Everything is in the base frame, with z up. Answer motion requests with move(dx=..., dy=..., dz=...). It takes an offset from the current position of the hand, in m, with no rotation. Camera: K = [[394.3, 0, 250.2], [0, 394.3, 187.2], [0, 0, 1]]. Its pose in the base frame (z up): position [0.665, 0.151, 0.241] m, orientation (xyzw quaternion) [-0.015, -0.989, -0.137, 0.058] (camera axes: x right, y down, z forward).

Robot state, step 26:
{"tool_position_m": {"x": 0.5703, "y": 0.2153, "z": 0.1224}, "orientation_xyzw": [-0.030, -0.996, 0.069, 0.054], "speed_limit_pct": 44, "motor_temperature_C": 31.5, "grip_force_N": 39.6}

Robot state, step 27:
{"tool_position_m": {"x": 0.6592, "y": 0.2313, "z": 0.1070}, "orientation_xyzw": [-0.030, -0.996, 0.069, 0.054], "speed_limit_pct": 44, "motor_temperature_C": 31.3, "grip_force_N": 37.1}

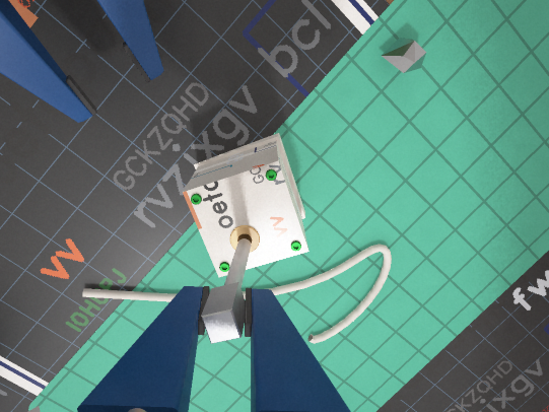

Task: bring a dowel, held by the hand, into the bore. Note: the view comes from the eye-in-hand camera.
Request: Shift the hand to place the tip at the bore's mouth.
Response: move(dx=-0.0007, dy=-0.0009, dz=-0.0041)
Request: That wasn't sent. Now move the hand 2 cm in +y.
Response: move(dx=0.0000, dy=0.0200, dz=0.0000)
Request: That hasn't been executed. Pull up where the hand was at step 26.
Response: {"x": 0.5703, "y": 0.2153, "z": 0.1224}
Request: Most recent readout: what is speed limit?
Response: 44%
